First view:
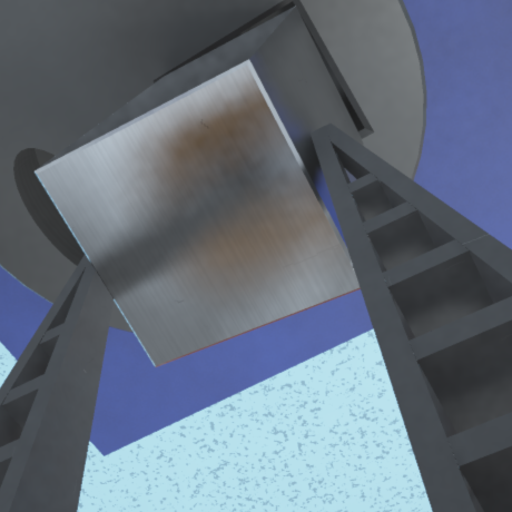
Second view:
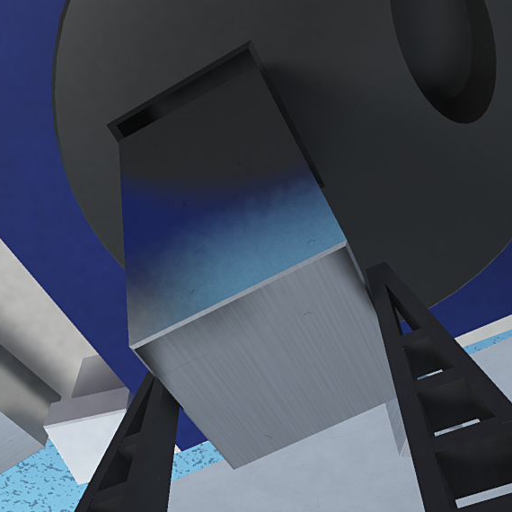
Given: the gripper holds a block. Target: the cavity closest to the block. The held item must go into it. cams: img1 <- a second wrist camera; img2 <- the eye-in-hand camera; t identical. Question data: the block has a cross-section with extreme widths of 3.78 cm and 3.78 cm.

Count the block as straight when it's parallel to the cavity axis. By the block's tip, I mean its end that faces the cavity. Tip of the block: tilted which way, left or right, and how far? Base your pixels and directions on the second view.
9.2° to the left
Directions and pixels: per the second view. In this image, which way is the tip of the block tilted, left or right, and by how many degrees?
Left, 9.2 degrees
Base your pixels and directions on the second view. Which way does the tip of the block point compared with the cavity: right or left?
Left
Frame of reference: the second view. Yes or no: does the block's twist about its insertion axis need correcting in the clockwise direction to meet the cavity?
No
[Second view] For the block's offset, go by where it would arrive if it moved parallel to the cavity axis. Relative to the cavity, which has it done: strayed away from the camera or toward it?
away
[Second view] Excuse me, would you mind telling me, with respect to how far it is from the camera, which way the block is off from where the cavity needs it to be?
Too far from the camera
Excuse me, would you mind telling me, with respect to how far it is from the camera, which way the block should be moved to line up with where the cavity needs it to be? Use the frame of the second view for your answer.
Nearer the camera
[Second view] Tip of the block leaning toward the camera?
Yes
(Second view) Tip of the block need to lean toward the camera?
No
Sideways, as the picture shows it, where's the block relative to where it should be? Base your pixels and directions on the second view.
Too far right
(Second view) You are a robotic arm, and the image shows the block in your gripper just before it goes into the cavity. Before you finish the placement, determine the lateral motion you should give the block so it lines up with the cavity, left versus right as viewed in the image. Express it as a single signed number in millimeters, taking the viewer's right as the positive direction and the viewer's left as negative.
-0.7 mm
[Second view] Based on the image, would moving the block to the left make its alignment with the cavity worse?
No
